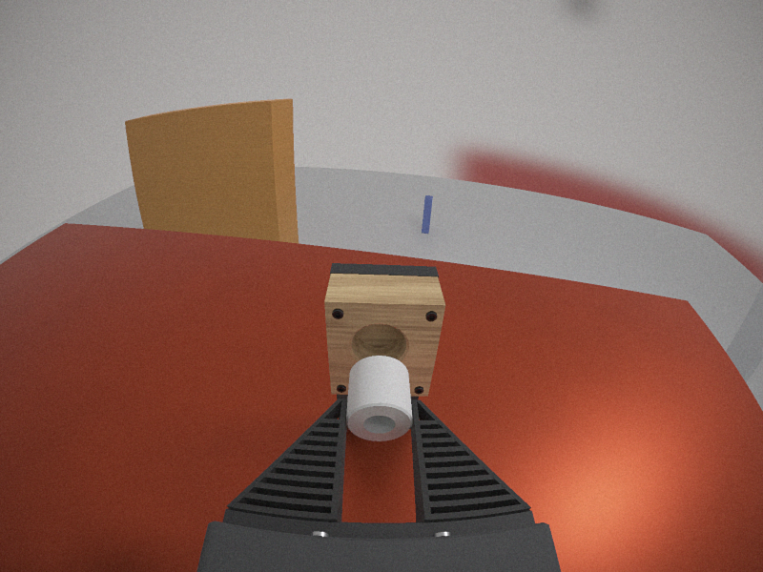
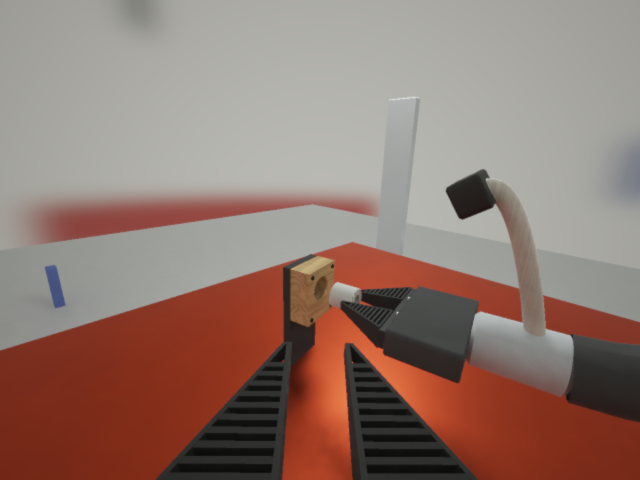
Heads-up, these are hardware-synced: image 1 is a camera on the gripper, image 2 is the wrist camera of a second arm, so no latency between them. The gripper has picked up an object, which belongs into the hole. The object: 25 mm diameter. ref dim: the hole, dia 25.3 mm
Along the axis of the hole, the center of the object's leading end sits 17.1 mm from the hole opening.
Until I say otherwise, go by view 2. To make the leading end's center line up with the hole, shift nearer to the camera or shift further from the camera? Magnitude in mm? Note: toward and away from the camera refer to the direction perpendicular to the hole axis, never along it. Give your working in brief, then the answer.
View 2: leading end at (335, 294), hole at (321, 288)
View 1: leading end at (379, 376), hole at (379, 347)
Let g be the gap along the axis, d the offset away from view 2's camera, and s the offset downward in view 2
s ≈ 1.3 mm
In view 2 it looks 15.4 mm out along the axis: 0.88 g + 0.47 d = 15.4
In view 1 it looks -0.1 mm across the axis (right is positive): 0.85 d - 0.53 s = -0.1
Solving: g = 17.1 mm, d = 0.7 mm
Answer: 0.7 mm nearer
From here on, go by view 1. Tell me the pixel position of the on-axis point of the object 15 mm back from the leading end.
(379, 404)
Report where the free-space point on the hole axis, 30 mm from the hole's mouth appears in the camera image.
(379, 398)
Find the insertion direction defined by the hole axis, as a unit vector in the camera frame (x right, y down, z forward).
[-0.01, -0.53, 0.85]
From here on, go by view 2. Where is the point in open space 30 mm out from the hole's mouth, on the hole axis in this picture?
(346, 296)
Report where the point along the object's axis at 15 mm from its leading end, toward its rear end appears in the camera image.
(347, 298)
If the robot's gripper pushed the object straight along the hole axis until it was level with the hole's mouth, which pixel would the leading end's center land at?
(321, 289)
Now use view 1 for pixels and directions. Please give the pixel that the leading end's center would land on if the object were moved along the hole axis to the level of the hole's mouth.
(378, 349)
